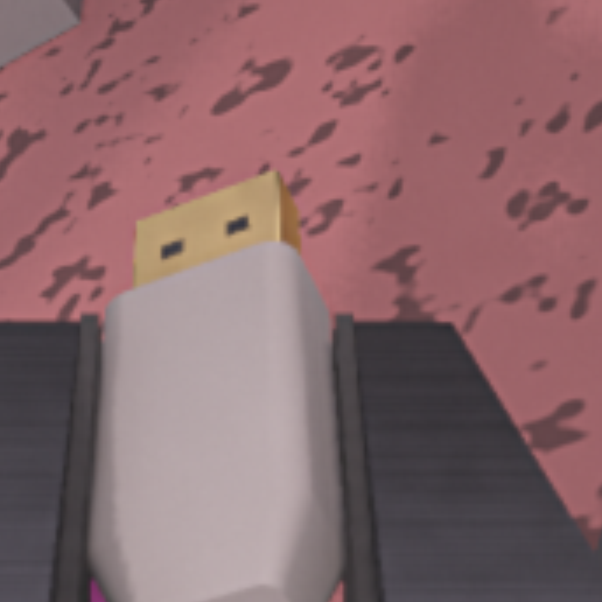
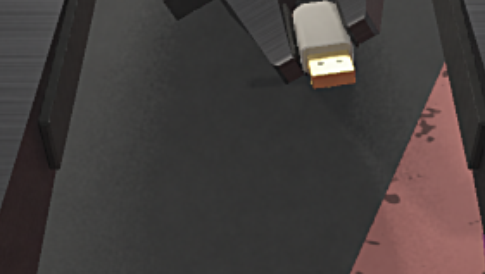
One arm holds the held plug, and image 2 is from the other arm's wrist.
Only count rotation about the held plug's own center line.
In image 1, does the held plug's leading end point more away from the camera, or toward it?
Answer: Away

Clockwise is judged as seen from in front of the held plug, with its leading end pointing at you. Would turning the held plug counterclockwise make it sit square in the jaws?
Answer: Yes
